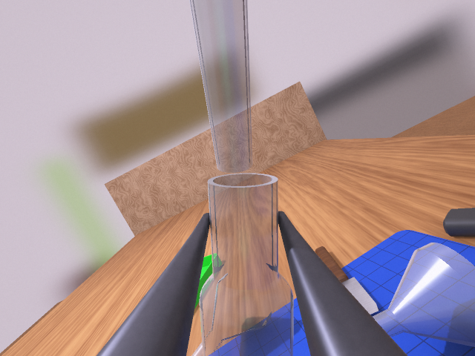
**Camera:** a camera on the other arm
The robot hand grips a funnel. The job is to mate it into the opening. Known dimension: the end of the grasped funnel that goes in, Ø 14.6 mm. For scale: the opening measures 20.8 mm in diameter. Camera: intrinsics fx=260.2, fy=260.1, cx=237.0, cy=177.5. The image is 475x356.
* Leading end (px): (234, 165)
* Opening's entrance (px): (242, 179)
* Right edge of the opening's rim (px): (272, 178)
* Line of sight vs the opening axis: 78°
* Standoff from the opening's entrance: 5.9 mm
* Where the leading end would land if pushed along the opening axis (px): (235, 182)

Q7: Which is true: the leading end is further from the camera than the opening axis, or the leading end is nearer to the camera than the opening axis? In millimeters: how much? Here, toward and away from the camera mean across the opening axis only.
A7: 4.8 mm nearer

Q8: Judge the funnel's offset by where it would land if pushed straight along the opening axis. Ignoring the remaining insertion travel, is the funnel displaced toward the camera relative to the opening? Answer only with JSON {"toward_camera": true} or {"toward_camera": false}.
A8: {"toward_camera": true}

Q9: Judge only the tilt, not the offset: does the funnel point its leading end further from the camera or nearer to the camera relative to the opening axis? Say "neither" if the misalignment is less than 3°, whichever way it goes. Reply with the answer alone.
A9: Further

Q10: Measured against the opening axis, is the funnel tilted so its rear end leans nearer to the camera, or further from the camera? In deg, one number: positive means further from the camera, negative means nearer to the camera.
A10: -15

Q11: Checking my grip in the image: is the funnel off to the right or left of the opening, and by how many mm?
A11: Left, 2.5 mm

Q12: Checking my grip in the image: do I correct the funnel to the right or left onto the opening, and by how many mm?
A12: Right, 2.5 mm
